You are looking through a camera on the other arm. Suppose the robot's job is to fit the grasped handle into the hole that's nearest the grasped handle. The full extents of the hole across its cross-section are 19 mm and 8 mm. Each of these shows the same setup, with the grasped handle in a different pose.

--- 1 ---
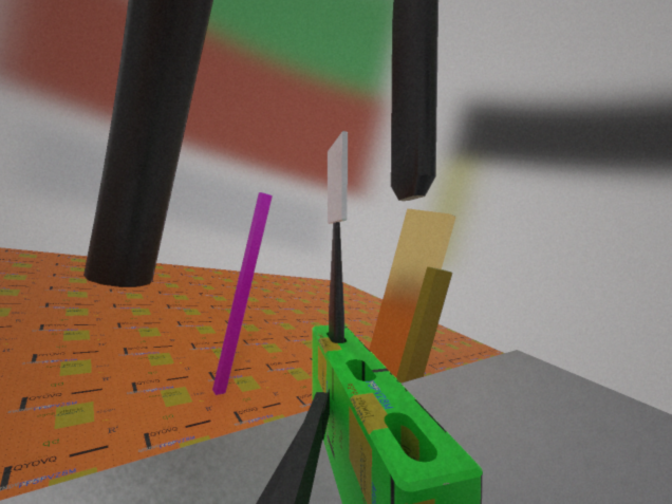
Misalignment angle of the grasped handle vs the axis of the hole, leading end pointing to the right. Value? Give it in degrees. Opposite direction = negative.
0.0
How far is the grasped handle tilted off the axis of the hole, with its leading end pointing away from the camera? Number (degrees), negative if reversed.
0.0
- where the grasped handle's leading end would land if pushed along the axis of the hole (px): [408, 434]

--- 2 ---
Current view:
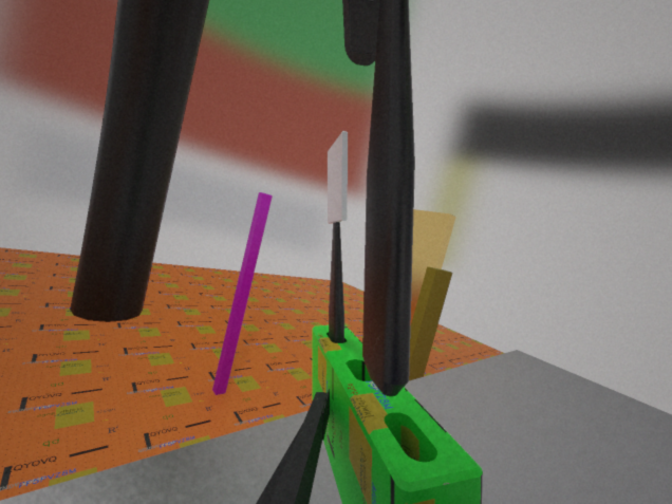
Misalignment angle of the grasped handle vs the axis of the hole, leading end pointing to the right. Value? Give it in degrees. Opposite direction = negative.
-0.9
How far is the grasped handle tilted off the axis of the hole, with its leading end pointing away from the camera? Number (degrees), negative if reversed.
-0.6
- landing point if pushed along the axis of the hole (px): [382, 465]
